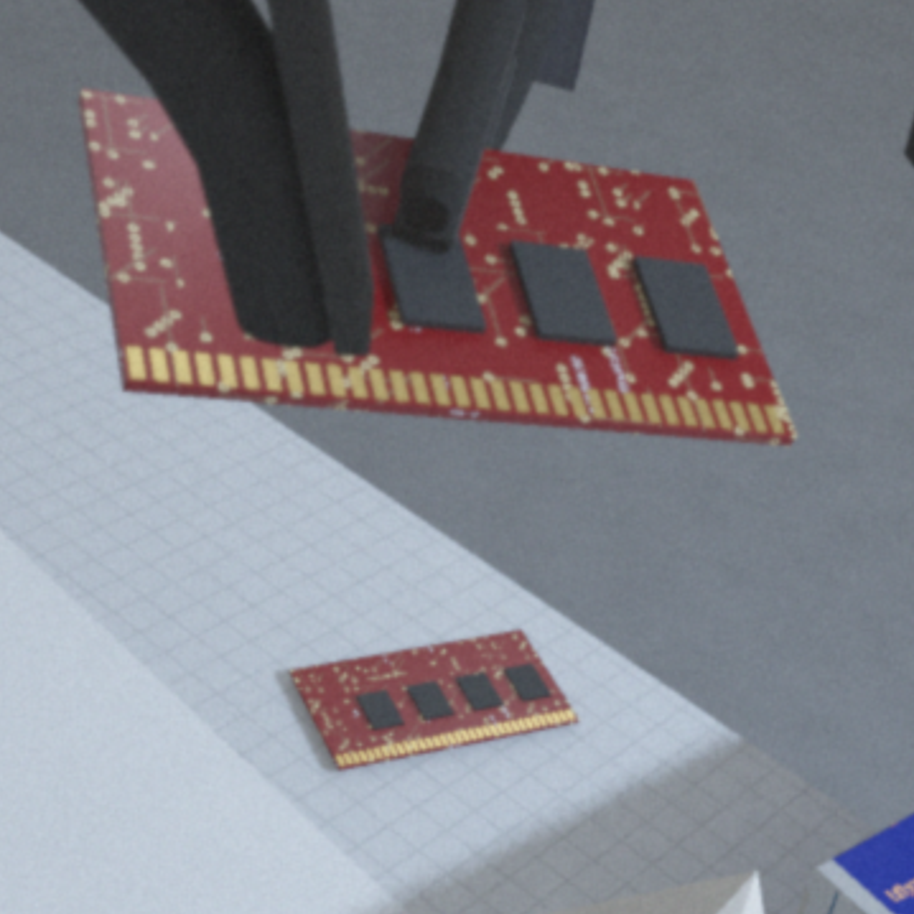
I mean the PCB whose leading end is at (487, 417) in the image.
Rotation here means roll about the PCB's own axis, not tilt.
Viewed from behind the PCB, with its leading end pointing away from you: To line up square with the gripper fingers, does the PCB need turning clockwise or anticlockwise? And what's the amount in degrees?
14 deg clockwise

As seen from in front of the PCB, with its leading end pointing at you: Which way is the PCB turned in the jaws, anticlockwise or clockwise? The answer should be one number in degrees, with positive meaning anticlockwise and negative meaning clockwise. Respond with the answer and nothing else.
-14

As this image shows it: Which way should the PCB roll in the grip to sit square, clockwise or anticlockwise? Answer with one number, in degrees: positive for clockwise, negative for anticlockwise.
-14

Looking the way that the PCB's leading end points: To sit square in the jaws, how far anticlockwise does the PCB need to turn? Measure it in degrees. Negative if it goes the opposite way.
-14
